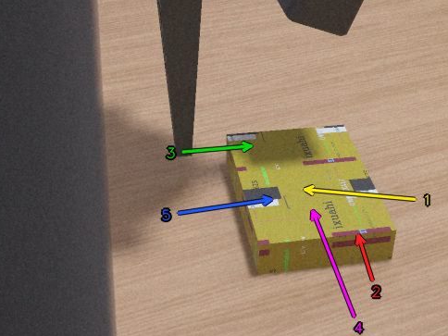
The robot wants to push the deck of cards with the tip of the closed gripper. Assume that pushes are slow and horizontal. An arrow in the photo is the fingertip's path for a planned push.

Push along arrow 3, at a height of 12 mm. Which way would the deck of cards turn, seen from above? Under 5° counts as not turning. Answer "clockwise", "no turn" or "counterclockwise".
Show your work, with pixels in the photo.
The push goes from (183, 151) to (250, 146).
In the photo, it goes mostly right.
The center of mass is at (304, 193).
The push's line passes above the center of mass.
Pushing right, above the center of mass, turns it clockwise.
Answer: clockwise
